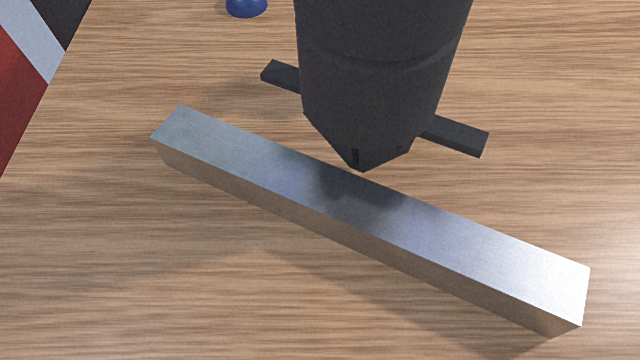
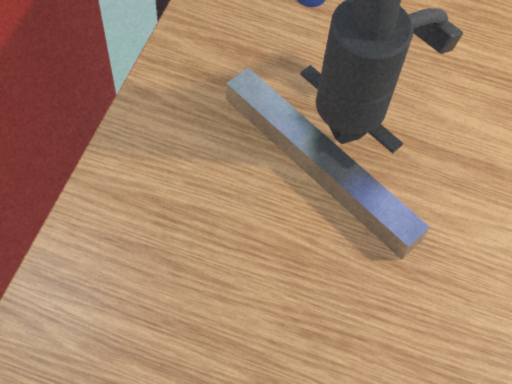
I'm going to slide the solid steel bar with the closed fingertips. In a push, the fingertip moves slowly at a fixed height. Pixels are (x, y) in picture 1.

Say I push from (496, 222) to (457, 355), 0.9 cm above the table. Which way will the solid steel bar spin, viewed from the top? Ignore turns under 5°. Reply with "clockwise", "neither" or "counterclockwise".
clockwise
